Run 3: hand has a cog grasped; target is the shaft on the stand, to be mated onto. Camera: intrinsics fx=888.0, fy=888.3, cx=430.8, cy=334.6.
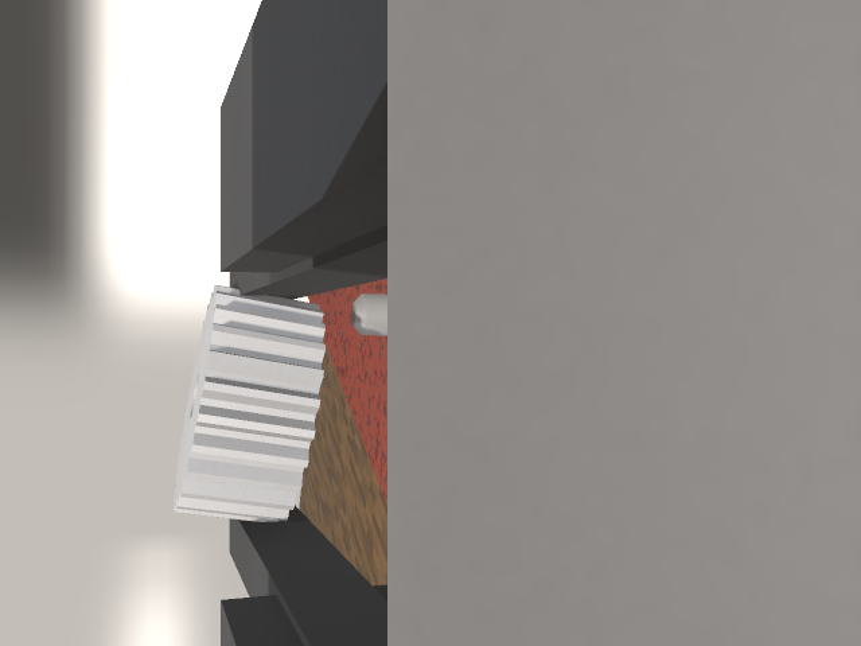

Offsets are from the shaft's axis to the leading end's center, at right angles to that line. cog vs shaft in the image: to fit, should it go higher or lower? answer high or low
high

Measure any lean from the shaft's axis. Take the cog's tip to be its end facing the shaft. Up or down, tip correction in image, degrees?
Up 9°

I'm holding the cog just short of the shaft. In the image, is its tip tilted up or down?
Down

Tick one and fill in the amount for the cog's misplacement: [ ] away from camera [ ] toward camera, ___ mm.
Away from camera, 1.9 mm

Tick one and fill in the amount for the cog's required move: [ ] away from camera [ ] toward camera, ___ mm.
Toward camera, 1.9 mm

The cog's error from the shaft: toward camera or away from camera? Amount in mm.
Away from camera, 1.9 mm.
